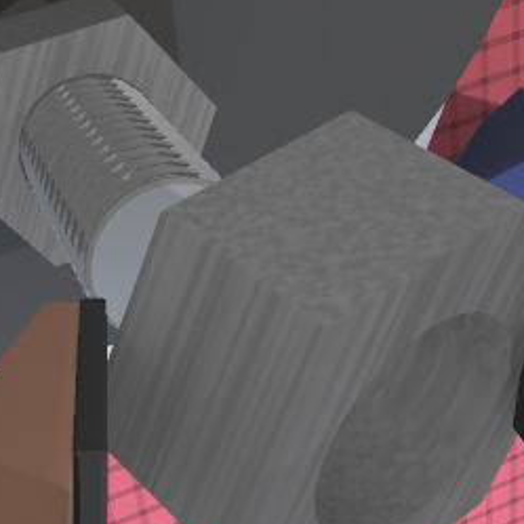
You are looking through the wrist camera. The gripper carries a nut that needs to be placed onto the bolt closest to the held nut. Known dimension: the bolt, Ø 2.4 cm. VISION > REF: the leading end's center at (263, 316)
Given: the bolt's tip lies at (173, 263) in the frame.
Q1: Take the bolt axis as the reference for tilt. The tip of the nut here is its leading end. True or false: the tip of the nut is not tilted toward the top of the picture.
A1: False

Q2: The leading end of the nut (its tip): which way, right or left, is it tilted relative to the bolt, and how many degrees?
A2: Left, 22°

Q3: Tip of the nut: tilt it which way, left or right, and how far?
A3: 22° to the right

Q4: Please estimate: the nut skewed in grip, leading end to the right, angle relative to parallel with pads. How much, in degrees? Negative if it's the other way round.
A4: -35

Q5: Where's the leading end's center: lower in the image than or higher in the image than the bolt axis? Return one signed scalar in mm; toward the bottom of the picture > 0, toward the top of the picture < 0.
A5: -8.8

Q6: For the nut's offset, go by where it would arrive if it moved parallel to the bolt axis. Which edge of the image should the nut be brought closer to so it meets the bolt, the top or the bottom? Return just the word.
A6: bottom

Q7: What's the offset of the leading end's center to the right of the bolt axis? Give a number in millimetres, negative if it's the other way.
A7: -0.5
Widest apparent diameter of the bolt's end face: 169 px
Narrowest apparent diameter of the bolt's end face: 146 px
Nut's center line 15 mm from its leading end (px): (372, 397)
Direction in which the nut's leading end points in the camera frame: [-0.57, -0.49, 0.66]
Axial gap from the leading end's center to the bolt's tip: 32.7 mm
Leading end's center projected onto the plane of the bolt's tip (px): (171, 200)
